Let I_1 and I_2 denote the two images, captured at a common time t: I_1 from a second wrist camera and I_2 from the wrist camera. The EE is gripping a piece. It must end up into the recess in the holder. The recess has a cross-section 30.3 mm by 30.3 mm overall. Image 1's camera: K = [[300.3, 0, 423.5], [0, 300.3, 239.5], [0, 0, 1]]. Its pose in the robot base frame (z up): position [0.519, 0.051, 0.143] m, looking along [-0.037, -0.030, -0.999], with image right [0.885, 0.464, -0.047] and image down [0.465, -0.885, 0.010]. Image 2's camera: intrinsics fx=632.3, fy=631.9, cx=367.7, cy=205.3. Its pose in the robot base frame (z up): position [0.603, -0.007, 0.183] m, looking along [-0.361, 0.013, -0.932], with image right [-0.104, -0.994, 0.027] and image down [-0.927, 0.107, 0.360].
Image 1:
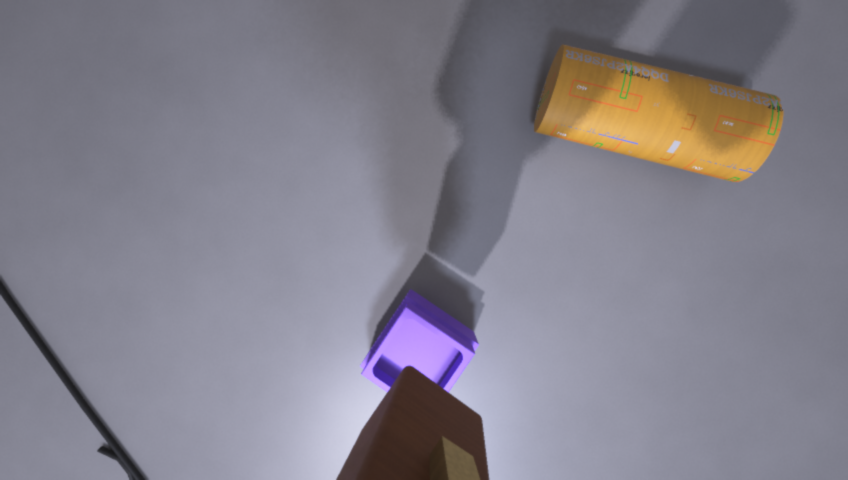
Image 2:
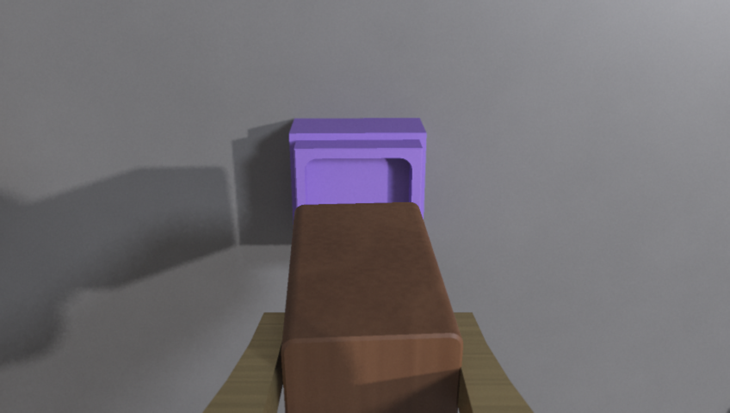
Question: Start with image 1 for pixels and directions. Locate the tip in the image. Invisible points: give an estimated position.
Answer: (420, 426)
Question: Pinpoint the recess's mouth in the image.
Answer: (417, 364)
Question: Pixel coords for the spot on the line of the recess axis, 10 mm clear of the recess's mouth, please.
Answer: (415, 374)
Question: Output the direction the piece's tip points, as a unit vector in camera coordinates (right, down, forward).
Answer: [0.12, 0.00, 0.99]
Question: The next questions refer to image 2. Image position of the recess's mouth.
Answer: (358, 208)
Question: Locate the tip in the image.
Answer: (357, 257)
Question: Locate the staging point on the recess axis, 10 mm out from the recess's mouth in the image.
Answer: (359, 222)
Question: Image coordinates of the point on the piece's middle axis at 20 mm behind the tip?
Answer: (362, 307)
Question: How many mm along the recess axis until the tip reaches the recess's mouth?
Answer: 40.0 mm
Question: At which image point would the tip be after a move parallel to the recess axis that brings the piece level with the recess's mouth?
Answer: (356, 196)
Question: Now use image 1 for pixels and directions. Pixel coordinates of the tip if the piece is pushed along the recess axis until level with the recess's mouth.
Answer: (425, 367)
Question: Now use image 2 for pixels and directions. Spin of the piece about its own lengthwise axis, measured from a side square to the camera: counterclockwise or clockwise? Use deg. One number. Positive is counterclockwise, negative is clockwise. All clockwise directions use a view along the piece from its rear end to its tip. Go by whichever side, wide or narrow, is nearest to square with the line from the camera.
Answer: -5
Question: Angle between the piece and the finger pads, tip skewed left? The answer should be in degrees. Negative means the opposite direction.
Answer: 4
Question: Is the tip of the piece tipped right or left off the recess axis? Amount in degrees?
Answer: 2° left
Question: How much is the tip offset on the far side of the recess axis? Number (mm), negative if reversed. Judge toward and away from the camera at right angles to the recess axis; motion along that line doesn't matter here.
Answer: -3.9
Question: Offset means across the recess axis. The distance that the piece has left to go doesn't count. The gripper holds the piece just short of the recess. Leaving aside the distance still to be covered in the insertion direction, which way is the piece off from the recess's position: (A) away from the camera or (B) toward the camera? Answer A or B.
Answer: B
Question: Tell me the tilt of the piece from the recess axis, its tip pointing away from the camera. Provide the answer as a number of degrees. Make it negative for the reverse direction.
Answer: -4
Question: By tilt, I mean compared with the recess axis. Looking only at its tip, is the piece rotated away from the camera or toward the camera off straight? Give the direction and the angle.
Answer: Toward the camera, 4°
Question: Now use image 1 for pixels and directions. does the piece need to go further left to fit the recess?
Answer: yes
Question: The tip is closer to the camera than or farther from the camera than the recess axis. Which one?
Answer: Farther
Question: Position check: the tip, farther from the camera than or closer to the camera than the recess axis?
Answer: Farther
